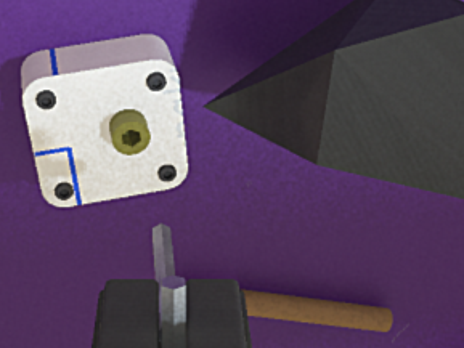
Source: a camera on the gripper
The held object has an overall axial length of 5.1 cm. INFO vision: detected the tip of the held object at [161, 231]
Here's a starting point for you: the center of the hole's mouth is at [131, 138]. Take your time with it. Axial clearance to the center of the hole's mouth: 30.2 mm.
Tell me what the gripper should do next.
Swing the held object's back end 5° right and 10° away from the camera, pivoting on its tip. Roll it 6° counterclockwise, as seen from its back end. Shift the held object 1 mm left and 6 mm toward the camera. Then slide it straight in.
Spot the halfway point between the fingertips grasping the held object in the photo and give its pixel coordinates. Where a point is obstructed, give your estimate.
[171, 323]
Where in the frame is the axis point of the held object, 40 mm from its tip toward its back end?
[170, 339]
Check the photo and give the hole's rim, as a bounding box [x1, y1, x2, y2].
[121, 130, 140, 146]
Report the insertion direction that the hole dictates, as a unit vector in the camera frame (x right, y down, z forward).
[-0.17, -0.53, 0.83]
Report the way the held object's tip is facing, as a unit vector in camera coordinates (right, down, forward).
[-0.05, -0.40, 0.92]
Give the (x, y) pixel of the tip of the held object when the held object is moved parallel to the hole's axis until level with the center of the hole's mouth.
[141, 157]
